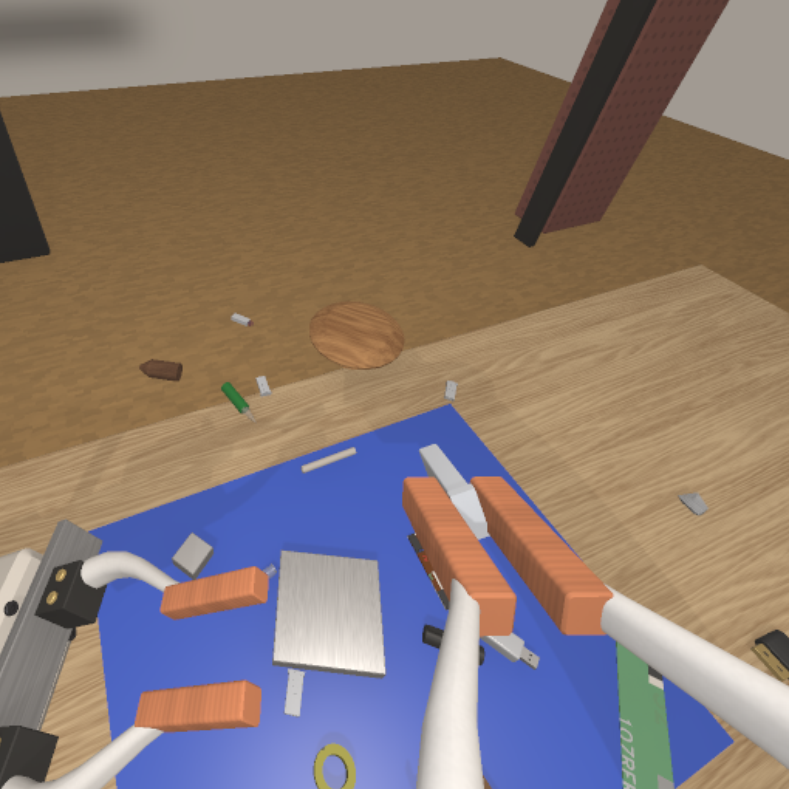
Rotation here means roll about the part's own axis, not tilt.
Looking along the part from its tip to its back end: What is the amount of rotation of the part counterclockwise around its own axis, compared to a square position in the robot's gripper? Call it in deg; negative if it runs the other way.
-22
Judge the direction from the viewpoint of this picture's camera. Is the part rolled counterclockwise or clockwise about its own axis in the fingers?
Counterclockwise
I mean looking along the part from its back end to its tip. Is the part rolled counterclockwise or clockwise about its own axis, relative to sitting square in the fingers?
Counterclockwise
